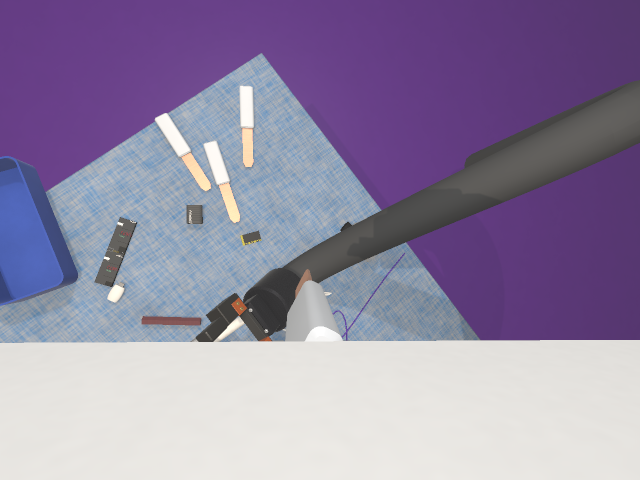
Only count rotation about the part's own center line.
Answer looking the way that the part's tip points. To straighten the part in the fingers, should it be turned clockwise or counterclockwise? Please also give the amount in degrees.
Counterclockwise, 28 degrees
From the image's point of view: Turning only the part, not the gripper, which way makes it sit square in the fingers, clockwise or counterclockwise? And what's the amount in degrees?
Counterclockwise, 28 degrees
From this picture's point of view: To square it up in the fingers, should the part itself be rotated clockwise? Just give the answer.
No
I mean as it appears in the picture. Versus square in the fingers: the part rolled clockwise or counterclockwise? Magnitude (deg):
Clockwise, 28 degrees
